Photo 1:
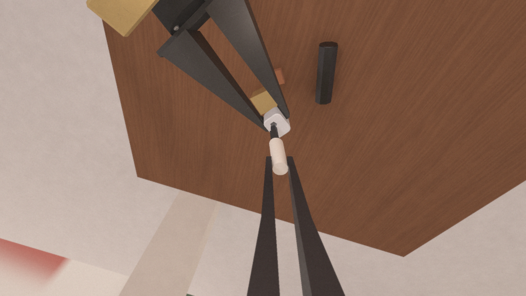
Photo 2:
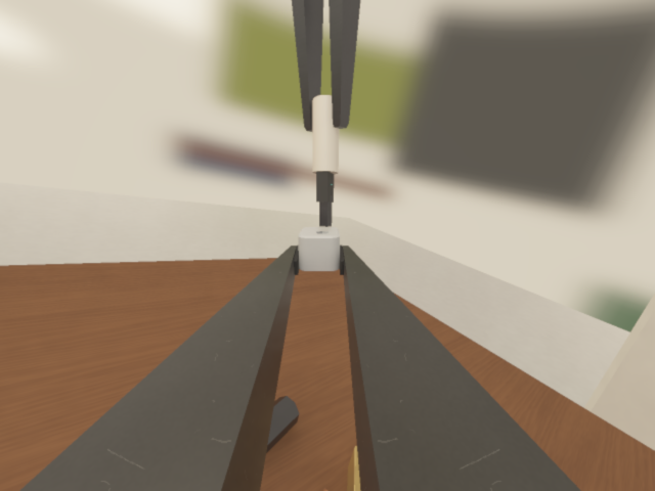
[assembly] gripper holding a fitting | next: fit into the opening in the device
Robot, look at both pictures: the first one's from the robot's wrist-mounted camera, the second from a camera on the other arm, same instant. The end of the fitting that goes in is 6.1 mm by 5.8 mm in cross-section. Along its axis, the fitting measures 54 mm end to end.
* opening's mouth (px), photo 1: (273,124)
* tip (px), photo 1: (273,127)
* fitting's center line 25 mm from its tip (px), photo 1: (276,144)
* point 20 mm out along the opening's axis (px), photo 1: (274,135)
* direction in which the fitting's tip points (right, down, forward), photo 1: [-0.06, -0.63, 0.77]
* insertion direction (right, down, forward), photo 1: [0.00, -0.55, 0.83]
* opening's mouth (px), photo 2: (322,232)
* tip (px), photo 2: (324,226)
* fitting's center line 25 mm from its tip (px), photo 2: (325,170)
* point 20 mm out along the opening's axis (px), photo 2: (322,188)
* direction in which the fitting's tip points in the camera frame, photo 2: [-0.01, 0.99, 0.14]
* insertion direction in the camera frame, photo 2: [0.00, 0.97, 0.25]
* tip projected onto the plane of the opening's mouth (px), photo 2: (324,232)
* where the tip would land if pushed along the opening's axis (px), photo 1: (273,126)
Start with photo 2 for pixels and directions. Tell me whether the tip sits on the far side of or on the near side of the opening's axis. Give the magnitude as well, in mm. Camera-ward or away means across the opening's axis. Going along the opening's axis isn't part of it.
far side, 1.0 mm
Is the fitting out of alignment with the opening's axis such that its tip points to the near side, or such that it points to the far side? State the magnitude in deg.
near side, 6°
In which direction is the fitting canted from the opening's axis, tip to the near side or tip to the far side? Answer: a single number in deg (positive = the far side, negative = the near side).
-6
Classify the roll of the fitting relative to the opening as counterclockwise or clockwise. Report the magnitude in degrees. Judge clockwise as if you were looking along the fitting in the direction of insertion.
Can't tell exactly from this view: probably between 45° clockwise and 8° clockwise. I'd look again from closer, or from another side.
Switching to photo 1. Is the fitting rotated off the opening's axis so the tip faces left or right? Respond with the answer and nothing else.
left
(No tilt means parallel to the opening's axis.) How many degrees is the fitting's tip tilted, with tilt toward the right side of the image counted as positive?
-3°
